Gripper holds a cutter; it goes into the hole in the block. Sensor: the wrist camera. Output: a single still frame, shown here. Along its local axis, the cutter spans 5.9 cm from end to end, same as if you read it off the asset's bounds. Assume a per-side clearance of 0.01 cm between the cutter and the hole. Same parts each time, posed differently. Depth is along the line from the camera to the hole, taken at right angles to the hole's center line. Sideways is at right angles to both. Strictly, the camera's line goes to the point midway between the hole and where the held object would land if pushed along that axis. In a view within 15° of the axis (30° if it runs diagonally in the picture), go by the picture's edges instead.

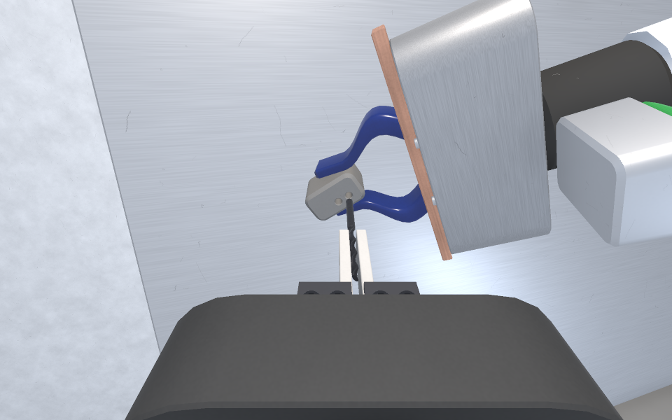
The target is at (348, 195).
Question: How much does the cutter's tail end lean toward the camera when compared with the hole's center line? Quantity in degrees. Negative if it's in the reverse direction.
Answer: 0
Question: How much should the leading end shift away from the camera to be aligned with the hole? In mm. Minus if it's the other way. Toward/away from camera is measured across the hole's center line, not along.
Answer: 0.0
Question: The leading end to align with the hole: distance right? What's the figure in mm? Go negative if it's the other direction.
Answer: 0.0

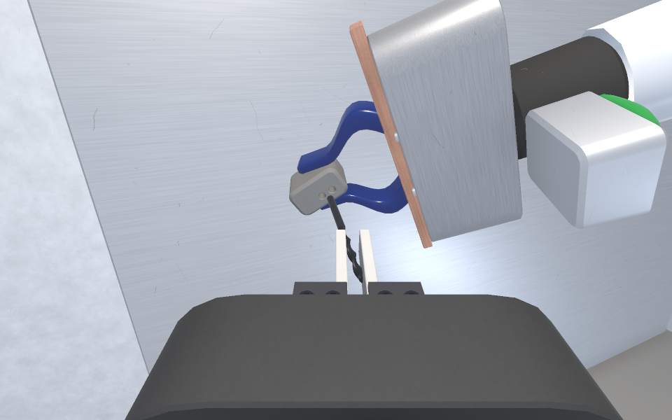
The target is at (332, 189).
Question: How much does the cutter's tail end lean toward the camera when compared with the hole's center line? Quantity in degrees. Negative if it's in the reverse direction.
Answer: -3
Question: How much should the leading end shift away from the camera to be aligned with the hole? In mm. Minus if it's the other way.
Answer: 1.8
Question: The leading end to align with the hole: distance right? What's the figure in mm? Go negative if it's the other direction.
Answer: 1.7

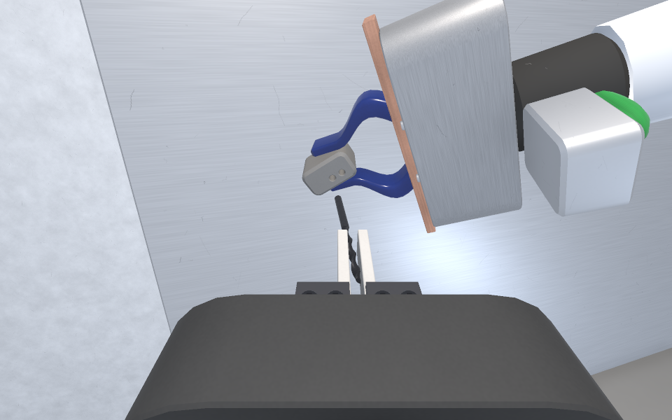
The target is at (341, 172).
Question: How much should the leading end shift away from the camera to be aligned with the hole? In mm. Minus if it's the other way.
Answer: 0.1
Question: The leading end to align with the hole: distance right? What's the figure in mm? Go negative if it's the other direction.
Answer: 2.5

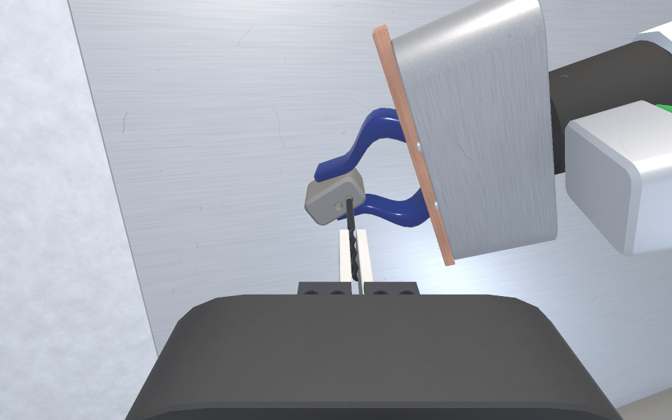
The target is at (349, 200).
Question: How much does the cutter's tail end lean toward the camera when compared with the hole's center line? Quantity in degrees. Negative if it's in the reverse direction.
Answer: 0
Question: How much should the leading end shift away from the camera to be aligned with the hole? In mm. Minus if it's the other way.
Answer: 0.0
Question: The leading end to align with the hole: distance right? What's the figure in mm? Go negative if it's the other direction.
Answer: 0.0

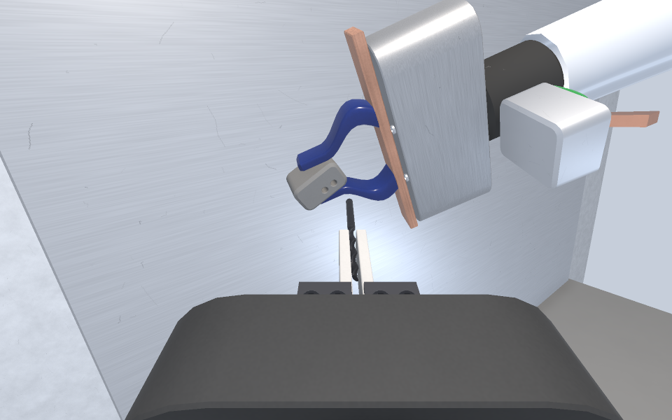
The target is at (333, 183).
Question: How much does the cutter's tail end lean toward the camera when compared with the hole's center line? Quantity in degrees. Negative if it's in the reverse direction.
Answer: 11
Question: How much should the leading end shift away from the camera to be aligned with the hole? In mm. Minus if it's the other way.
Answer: 1.2
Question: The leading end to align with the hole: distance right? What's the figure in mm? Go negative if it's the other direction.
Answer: -0.8

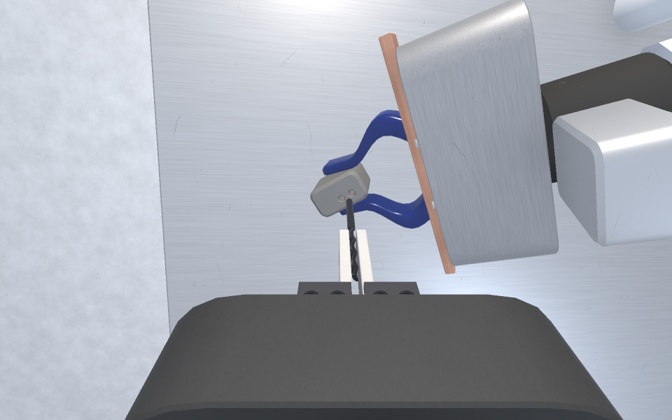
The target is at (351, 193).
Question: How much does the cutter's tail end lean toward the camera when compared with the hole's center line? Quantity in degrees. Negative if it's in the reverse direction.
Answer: -4
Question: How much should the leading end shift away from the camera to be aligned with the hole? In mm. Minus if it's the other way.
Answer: 0.0
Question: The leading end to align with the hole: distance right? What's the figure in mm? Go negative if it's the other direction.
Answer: 0.0
